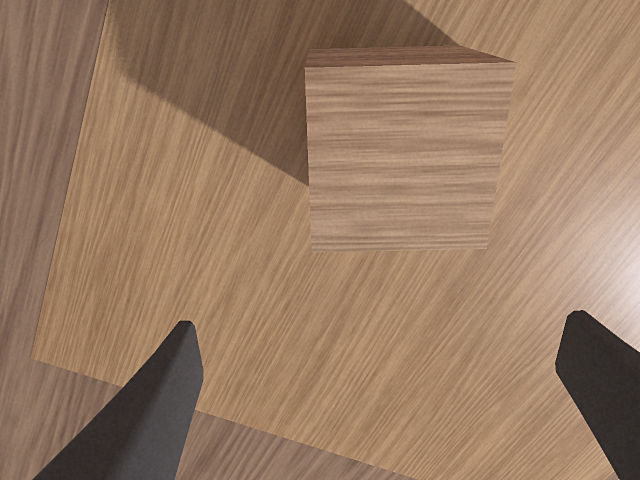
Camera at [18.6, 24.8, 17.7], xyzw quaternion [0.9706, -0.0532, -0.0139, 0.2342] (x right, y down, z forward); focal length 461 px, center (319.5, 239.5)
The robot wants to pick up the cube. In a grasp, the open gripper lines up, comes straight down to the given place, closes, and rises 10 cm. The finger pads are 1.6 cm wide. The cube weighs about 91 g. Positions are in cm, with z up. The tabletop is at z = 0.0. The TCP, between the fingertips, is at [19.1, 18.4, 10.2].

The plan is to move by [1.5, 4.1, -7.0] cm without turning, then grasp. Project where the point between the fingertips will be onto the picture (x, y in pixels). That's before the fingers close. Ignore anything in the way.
[397, 80]

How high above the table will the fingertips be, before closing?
3.2 cm

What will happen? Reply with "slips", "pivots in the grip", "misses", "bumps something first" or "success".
success
